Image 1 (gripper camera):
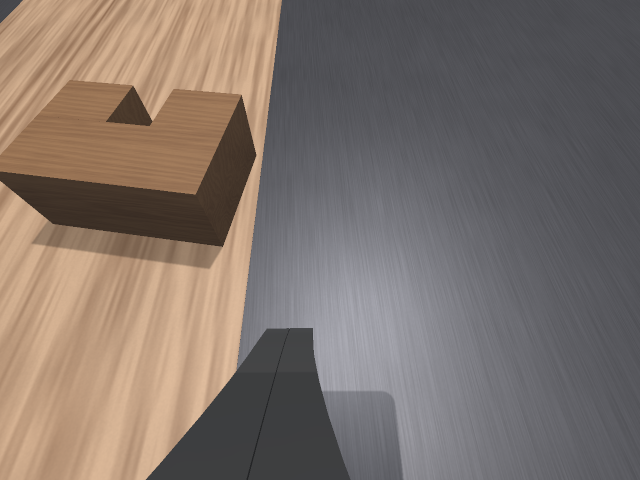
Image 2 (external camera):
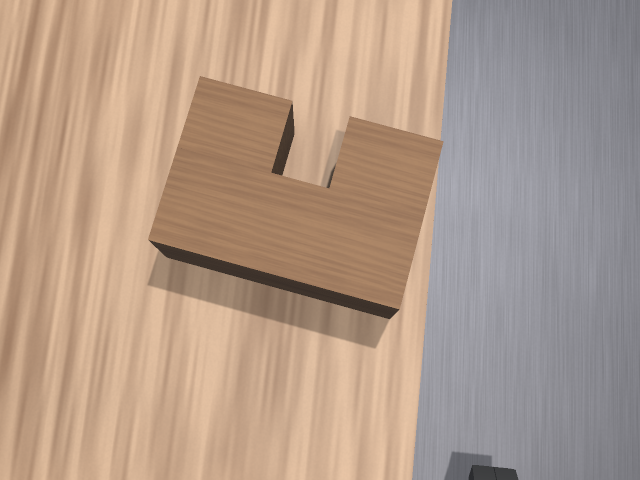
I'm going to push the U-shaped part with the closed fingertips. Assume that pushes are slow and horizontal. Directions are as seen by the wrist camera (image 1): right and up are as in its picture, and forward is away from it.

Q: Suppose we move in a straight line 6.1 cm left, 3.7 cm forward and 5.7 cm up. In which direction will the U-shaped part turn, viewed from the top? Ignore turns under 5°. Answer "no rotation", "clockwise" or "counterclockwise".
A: counterclockwise
